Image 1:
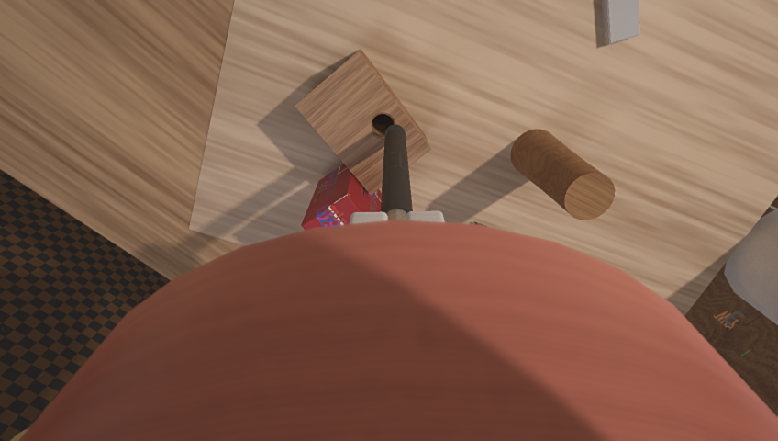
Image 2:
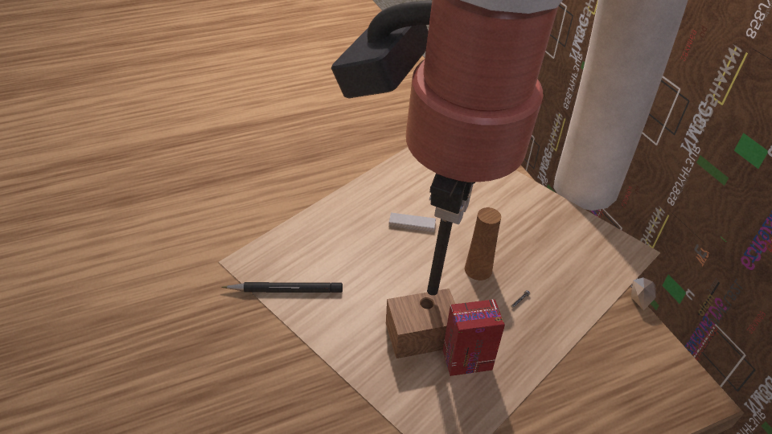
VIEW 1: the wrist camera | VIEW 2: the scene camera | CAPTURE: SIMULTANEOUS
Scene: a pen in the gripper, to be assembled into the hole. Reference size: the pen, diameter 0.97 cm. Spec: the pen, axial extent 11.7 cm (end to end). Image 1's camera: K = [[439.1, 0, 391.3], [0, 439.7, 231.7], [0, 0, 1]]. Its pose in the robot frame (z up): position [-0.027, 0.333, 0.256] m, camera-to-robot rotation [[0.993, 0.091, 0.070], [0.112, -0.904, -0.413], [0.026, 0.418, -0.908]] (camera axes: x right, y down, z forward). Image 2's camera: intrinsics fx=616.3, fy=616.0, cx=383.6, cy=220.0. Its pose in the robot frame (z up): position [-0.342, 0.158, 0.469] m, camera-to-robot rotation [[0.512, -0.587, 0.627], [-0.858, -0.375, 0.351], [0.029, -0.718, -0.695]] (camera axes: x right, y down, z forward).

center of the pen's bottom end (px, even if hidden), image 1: [395, 134]
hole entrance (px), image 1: [382, 125]
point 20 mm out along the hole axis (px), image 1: [382, 134]
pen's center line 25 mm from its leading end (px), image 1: [395, 149]
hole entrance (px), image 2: [427, 303]
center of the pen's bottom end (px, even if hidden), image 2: [432, 291]
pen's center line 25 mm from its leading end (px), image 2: [435, 274]
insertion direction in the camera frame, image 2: [-0.03, 0.72, 0.70]
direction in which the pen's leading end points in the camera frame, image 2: [-0.06, 0.68, 0.73]
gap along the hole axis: 10 mm
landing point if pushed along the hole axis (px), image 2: [431, 299]
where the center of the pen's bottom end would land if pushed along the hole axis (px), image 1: [394, 129]

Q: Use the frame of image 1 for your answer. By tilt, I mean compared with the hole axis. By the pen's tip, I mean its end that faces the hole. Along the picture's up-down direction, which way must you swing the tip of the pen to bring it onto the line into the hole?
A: Downward

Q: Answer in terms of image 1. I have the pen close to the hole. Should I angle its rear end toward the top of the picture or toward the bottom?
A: Top

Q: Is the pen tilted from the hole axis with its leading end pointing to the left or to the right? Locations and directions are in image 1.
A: right

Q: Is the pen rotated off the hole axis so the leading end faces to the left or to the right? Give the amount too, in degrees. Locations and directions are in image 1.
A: 2° right

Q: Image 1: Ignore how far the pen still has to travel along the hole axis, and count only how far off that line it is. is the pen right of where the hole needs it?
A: yes

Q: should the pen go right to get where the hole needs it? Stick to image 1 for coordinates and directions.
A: no

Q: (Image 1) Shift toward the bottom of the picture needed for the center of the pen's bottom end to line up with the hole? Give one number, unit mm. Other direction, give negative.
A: -2

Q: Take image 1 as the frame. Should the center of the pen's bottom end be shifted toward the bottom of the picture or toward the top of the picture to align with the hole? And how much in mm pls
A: 2 mm up

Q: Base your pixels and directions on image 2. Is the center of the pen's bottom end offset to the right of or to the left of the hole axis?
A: right

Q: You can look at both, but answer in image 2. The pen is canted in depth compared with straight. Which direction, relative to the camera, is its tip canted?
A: Away from the camera
